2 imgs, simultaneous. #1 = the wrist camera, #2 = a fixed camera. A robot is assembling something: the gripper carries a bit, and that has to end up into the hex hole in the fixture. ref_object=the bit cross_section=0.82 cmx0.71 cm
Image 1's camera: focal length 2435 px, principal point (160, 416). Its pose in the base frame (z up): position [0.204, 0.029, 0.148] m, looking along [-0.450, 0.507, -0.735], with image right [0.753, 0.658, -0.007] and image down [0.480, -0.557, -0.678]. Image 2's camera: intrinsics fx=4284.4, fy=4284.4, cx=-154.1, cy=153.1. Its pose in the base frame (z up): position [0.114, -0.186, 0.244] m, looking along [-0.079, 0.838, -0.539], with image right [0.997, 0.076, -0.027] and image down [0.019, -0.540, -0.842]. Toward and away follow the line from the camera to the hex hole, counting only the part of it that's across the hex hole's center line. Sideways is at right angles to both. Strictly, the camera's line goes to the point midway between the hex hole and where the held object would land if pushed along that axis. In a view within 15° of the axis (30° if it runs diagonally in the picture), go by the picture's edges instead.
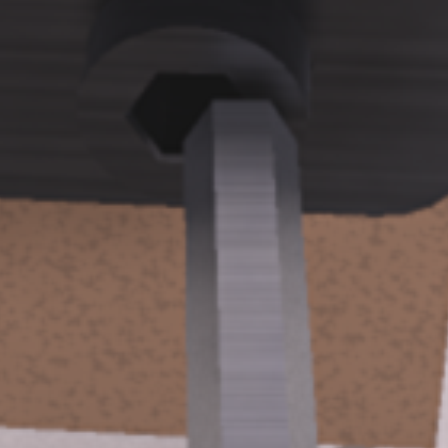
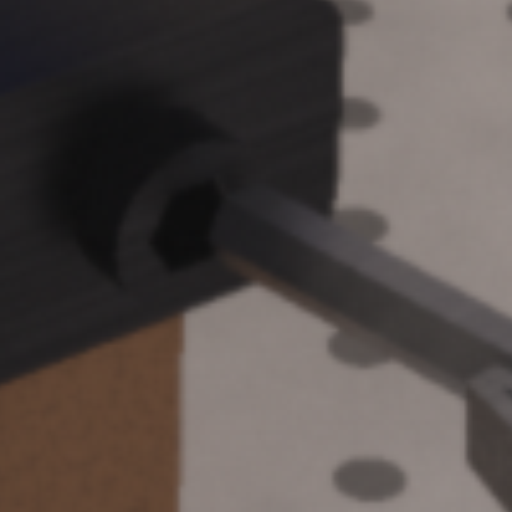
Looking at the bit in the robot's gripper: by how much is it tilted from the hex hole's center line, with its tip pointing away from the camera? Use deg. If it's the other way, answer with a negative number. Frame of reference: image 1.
4.8

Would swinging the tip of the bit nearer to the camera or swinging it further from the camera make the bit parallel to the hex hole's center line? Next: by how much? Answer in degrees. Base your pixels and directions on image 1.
Nearer, 4.8°

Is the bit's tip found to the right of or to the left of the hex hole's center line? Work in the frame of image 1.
Right

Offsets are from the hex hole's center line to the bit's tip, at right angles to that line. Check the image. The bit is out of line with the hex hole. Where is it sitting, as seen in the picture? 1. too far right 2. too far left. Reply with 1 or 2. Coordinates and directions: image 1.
1

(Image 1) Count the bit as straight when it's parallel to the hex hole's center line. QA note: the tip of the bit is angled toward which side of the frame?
Left

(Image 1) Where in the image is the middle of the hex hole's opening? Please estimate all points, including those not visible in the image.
(191, 119)

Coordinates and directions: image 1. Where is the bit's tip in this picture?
(240, 137)

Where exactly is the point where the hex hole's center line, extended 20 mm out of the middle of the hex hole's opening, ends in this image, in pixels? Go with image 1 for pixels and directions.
(171, 310)

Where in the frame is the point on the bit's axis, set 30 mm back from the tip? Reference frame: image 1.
(251, 417)

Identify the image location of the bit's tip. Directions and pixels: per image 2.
(238, 222)

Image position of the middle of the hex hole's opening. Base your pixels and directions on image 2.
(194, 225)

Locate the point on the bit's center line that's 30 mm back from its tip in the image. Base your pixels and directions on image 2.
(473, 351)

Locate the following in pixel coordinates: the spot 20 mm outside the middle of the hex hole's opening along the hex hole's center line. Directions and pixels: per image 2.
(331, 331)

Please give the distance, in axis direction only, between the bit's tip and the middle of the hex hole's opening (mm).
1.8 mm

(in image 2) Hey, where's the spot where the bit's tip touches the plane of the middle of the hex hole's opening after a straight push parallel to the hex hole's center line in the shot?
(226, 213)

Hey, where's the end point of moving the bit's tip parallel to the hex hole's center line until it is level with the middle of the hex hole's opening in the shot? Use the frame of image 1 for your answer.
(241, 121)
